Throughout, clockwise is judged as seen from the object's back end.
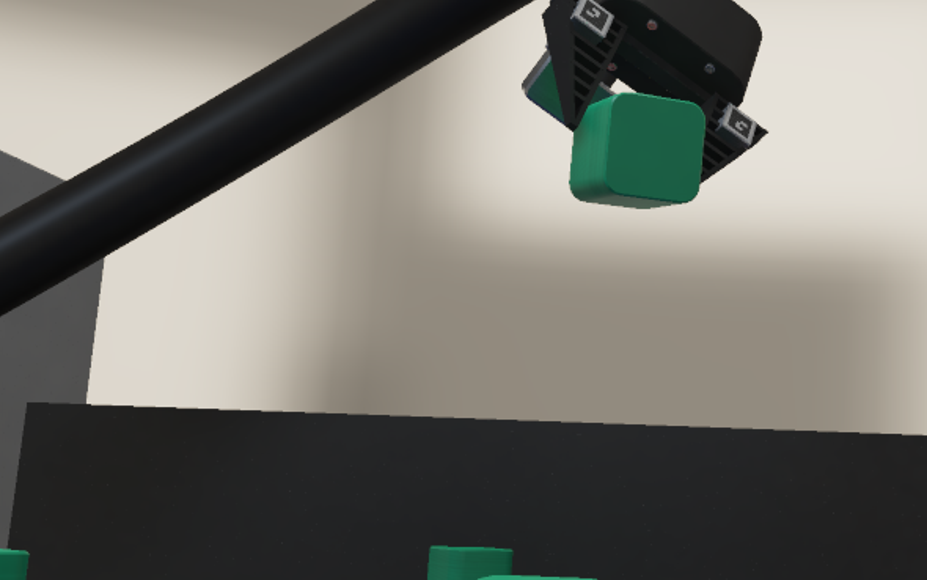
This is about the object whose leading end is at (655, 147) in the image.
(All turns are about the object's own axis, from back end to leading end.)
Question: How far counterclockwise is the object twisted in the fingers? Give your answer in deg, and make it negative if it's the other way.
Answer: -26.4

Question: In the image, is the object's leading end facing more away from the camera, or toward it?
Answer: toward

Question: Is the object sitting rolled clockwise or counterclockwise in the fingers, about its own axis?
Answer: clockwise
